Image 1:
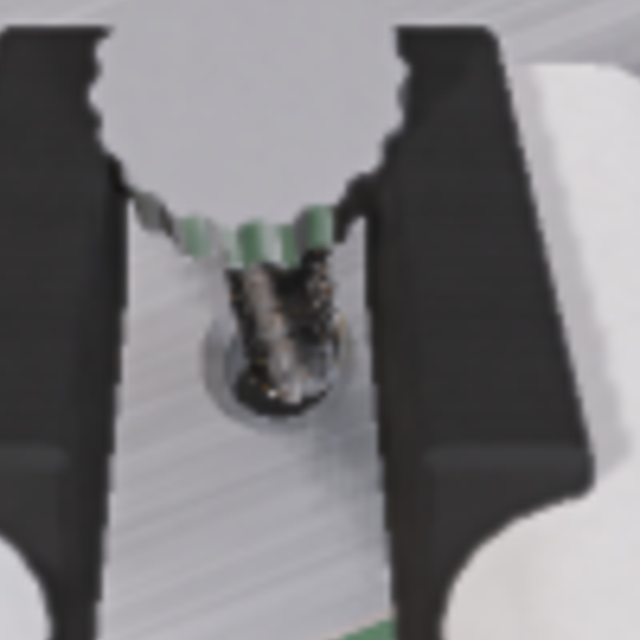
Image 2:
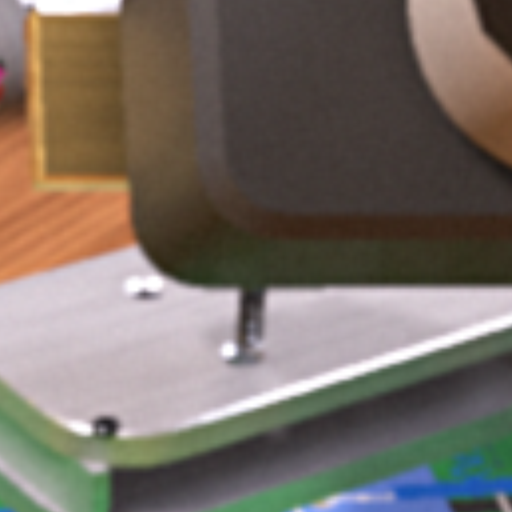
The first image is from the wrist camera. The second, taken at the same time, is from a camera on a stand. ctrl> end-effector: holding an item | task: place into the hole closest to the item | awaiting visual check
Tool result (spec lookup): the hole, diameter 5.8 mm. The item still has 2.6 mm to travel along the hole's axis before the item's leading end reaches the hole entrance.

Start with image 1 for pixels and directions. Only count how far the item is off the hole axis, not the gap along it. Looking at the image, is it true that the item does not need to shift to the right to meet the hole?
Yes

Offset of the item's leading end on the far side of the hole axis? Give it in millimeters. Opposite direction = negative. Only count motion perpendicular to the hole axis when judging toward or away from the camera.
-0.9

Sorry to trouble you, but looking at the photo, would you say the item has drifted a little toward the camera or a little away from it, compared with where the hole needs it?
toward

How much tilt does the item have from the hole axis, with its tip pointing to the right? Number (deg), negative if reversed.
-1

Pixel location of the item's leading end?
[293, 354]

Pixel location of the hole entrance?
[277, 357]

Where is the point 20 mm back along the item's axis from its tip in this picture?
[266, 195]

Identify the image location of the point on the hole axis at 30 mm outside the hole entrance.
[216, 111]

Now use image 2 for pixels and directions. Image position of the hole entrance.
[242, 355]

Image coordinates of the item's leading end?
[249, 343]

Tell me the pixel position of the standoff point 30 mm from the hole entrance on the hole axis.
[250, 198]

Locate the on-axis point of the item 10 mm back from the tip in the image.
[252, 291]

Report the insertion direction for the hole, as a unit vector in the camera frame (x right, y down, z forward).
[0.00, 0.87, 0.49]

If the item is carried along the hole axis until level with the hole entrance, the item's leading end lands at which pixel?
[248, 356]

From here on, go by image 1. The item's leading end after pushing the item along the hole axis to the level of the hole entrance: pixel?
[296, 370]
